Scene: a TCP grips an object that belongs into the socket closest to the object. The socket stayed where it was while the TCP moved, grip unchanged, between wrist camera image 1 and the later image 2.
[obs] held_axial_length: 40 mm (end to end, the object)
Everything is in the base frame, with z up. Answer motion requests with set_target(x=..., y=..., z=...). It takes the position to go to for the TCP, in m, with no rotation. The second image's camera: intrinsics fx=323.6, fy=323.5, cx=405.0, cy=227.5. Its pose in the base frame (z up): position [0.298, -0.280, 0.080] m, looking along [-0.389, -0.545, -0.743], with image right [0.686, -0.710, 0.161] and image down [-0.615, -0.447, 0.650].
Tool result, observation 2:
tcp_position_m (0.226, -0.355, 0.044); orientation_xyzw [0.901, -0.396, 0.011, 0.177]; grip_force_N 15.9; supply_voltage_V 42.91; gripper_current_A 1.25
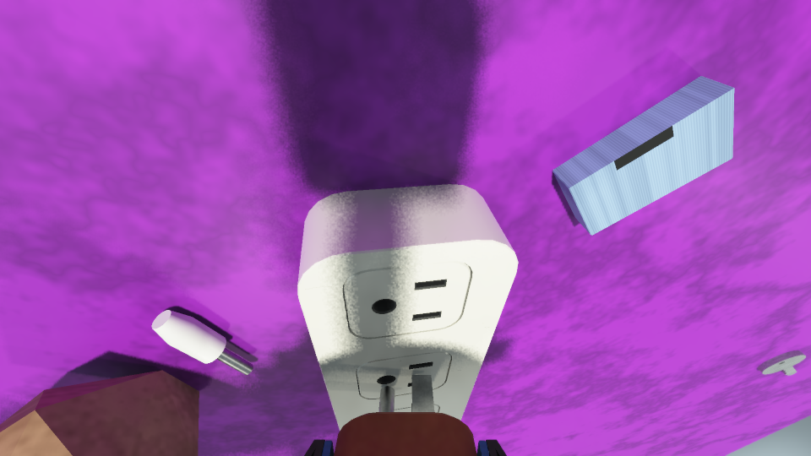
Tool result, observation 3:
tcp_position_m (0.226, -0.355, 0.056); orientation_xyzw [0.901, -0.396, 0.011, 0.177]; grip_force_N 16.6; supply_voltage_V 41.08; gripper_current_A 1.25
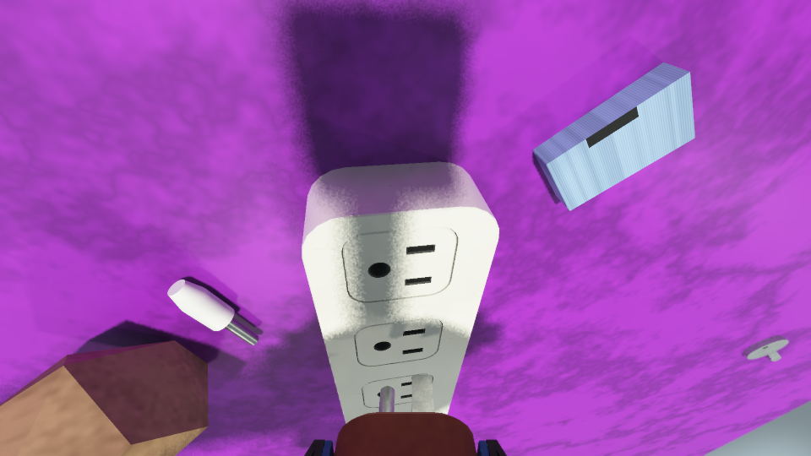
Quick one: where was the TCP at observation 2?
(0.226, -0.355, 0.044)
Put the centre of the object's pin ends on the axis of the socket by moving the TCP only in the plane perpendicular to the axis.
set_target(x=0.230, y=-0.351, z=0.056)
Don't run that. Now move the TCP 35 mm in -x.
set_target(x=0.191, y=-0.355, z=0.056)
